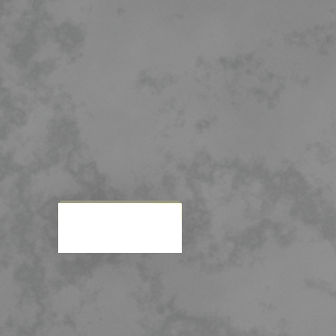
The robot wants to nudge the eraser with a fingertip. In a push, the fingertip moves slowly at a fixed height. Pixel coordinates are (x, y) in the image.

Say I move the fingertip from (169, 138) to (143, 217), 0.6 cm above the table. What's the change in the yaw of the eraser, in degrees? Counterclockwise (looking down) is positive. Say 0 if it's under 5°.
-18
